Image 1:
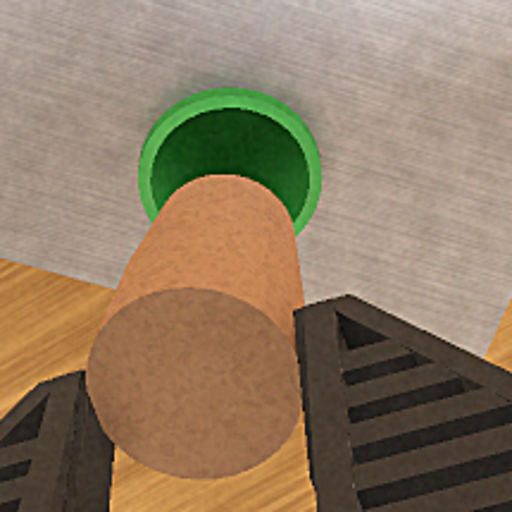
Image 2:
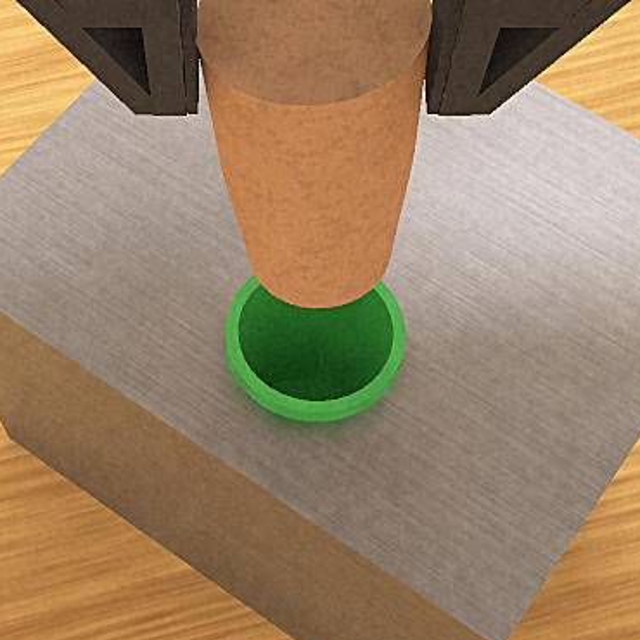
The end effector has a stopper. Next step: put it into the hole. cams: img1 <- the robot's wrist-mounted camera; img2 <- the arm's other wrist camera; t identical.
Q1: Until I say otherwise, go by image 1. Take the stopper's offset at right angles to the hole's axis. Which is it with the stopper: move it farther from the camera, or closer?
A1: Move it farther from the camera, 1 mm.

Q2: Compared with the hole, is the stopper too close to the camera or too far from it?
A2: Too close

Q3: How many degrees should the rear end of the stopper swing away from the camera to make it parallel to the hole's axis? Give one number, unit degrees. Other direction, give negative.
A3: 3

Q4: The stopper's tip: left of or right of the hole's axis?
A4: Left
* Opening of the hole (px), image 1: (230, 181)
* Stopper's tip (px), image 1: (225, 238)
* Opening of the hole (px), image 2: (315, 331)
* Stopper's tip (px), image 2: (319, 250)
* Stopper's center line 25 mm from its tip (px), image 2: (312, 31)
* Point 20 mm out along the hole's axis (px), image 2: (329, 215)
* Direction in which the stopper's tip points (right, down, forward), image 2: [0.08, 0.43, 0.90]
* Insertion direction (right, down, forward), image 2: [0.00, 0.36, 0.93]
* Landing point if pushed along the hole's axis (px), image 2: (311, 324)
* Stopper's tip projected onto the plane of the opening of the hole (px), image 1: (223, 175)

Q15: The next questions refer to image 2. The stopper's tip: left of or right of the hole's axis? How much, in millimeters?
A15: 0 mm

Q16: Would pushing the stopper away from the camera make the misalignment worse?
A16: Yes

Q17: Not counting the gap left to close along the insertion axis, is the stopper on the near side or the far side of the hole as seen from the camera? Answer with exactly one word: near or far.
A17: far
